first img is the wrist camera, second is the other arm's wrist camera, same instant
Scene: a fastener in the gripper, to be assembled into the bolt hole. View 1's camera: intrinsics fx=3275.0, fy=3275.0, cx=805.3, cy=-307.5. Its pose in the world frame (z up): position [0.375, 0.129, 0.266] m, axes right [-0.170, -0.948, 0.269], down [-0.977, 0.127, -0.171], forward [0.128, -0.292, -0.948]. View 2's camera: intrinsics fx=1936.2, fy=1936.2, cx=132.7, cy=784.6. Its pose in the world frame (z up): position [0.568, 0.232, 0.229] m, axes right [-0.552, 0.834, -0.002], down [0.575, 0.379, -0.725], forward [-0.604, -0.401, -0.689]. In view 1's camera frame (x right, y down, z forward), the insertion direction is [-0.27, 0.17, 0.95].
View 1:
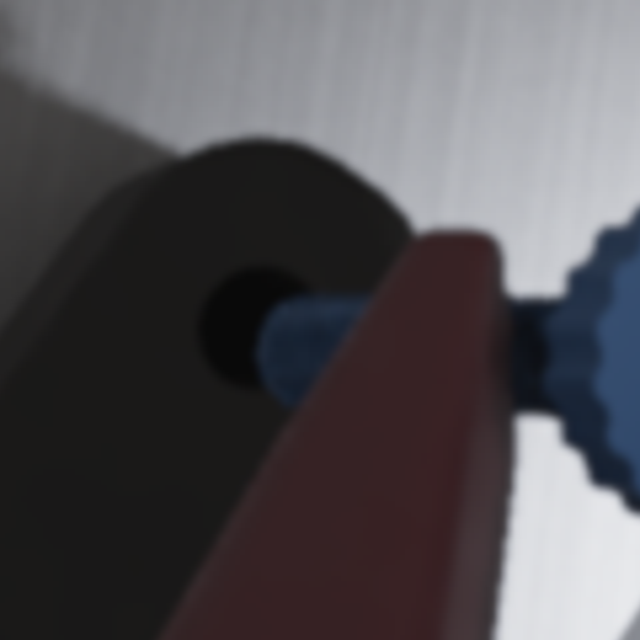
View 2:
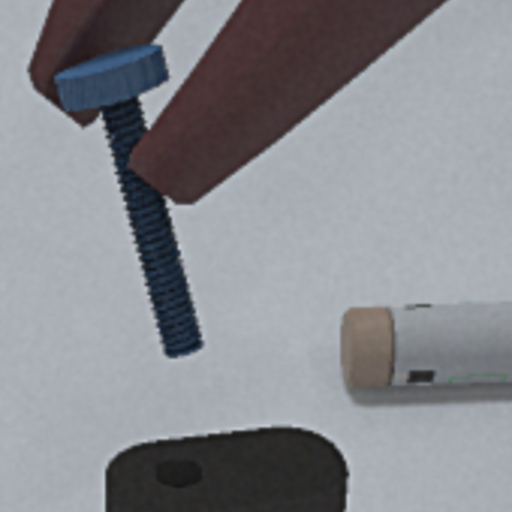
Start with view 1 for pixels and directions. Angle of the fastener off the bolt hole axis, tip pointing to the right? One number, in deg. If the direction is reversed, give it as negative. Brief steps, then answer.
Tip at x=306, y=351
30 mm back along its center line: x=616, y=358
If it were straight, that would be at x=391, y=365
The difference has a component of 233.1 px to the right
At about 21.92 px/mm, that's 233.1 / 21.92 = 10.6 mm
Its back end leans asin(10.6 / 30) = 21° that way, so its tip points to the left
Answer: -21

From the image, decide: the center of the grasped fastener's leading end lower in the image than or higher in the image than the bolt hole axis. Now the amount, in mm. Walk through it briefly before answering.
Tip at x=306, y=351, bolt hole at x=260, y=328
Gap along the axis ≈ 19.7 mm
Pushed straight in, it lands at x=264, y=345
Its miss has a component of 16.8 px toward the bottom of the picture
Scale that way ≈ 17.36 px/mm
Offset = 16.8 / 17.36 = 1.0 mm
Answer: Lower, 1.0 mm

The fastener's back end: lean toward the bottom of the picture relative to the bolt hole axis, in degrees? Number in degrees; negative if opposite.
0
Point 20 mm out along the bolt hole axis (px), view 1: x=303, y=333
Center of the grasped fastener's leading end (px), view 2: x=184, y=350
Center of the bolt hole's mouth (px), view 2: x=179, y=473
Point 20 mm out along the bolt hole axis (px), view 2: x=181, y=351
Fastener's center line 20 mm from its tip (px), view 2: x=146, y=208
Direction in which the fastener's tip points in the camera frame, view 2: [0.26, 0.84, 0.47]
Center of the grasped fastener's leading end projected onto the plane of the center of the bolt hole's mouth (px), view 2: x=182, y=469

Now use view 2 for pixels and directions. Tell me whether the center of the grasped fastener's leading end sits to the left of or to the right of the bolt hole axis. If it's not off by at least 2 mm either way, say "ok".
ok

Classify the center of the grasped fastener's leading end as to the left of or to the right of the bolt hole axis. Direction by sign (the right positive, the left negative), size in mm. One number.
0.5
